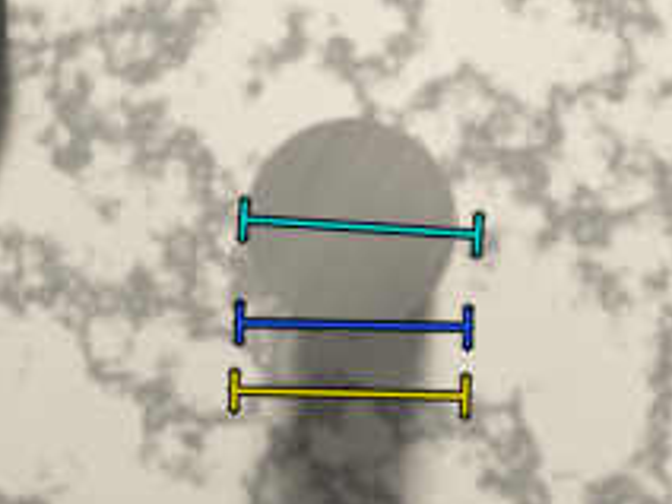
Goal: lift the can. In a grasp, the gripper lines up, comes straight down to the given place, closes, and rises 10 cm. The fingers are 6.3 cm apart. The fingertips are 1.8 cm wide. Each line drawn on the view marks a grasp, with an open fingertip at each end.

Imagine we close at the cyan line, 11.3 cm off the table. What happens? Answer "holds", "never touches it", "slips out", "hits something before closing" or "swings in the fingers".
holds
